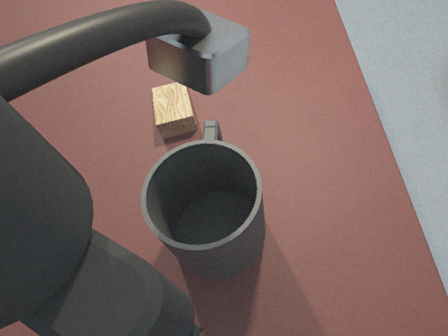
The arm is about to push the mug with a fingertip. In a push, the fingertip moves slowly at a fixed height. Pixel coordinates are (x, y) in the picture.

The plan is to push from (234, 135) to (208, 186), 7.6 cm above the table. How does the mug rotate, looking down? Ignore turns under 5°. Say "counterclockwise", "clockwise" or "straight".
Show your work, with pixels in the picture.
In the picture, it goes mostly down.
The center of mass is at (213, 210). Projected to the push's height, it's at (206, 192).
The push's line passes through the center of mass.
Pushing down, through the center of mass, slides it with almost no turn.
Answer: straight
